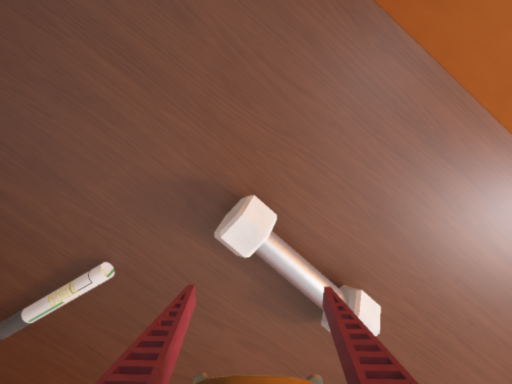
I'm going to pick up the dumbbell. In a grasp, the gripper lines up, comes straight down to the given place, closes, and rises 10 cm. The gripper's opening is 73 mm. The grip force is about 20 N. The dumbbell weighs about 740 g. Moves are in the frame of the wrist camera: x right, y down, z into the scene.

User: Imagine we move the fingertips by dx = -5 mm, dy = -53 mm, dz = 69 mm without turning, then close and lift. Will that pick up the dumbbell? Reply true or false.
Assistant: false

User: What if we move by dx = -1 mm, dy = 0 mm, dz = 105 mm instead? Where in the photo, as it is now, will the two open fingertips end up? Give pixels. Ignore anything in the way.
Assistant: (218, 254) and (296, 255)

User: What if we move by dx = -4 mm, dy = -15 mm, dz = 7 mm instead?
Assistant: (191, 263) and (314, 265)

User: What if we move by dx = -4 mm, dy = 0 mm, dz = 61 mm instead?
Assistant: (206, 266) and (299, 267)

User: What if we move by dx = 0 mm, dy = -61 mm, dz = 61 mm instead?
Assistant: (212, 188) and (305, 189)

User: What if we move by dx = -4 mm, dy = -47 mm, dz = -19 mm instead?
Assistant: (179, 215) and (324, 216)

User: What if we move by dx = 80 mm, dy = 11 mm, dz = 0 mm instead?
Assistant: (334, 312) and (463, 314)

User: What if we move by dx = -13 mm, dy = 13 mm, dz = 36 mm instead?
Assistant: (187, 294) and (291, 295)

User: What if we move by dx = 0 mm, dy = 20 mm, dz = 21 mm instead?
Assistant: (202, 312) and (315, 314)
